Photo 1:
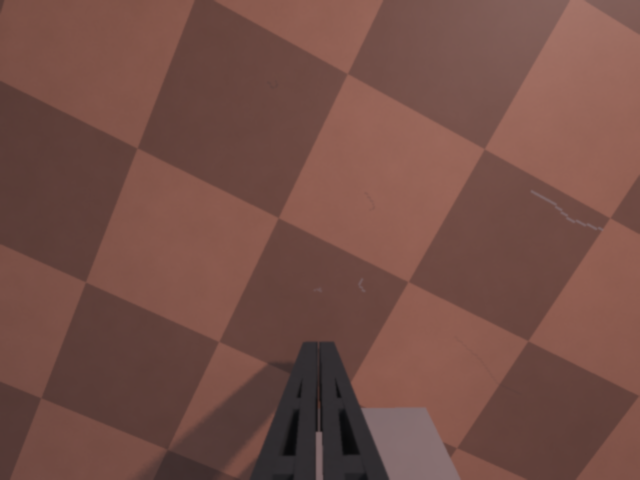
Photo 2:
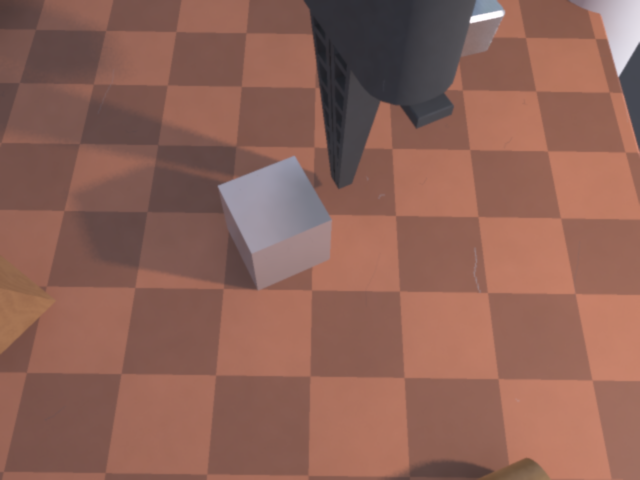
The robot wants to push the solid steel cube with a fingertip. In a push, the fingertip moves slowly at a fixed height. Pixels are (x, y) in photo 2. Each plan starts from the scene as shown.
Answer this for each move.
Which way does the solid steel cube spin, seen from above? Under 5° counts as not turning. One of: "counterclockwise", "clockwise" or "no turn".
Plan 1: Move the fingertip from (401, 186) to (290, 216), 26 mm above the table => no turn
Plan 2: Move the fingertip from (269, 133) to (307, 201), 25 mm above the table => clockwise
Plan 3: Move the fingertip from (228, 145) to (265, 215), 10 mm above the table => no turn
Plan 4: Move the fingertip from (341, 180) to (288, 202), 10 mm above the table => counterclockwise
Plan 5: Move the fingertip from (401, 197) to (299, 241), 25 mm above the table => clockwise
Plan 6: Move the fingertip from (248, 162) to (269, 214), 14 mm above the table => no turn
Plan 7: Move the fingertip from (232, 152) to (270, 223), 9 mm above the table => no turn
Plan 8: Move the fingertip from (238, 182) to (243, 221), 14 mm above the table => counterclockwise
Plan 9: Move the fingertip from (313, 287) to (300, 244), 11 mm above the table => counterclockwise
